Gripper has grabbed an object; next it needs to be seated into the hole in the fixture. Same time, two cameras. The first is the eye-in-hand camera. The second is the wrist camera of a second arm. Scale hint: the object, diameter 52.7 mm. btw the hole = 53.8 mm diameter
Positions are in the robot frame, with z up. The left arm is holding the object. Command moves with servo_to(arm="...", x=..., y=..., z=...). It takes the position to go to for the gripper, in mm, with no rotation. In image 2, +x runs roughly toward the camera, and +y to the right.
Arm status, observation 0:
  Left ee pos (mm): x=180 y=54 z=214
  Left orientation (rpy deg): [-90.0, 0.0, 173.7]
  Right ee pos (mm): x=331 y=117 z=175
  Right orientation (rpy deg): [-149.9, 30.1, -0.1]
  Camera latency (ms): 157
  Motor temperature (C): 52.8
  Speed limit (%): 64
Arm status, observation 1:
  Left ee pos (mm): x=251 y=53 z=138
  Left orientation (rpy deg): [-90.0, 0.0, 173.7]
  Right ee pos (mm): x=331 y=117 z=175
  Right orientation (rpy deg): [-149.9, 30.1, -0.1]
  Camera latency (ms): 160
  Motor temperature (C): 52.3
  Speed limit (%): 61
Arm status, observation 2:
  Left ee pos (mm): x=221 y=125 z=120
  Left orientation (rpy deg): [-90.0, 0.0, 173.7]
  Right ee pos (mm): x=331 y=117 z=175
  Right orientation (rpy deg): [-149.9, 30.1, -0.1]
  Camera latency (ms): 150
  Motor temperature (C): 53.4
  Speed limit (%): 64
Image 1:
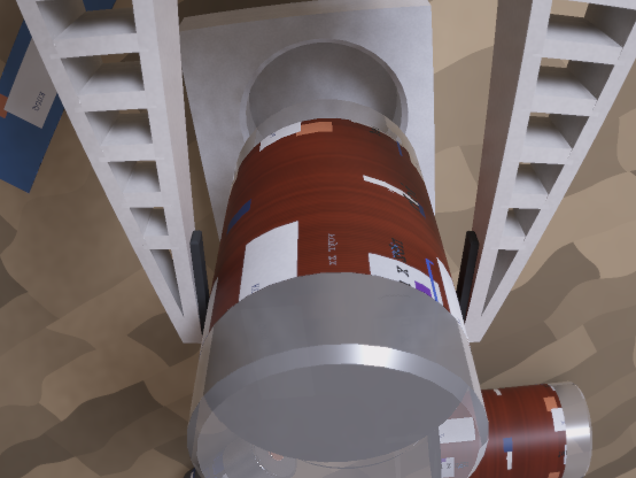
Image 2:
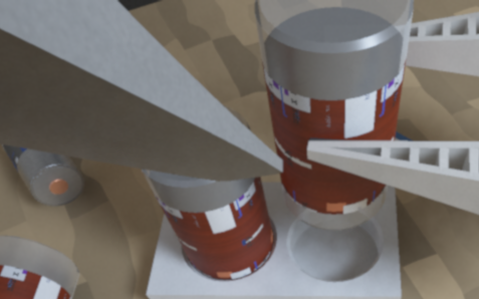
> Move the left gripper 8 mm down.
servo_to(arm="left", x=221, y=125, z=112)
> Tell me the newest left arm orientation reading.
[-90.0, 0.0, 173.7]
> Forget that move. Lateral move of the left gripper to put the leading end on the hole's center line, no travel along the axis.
servo_to(arm="left", x=221, y=125, z=120)
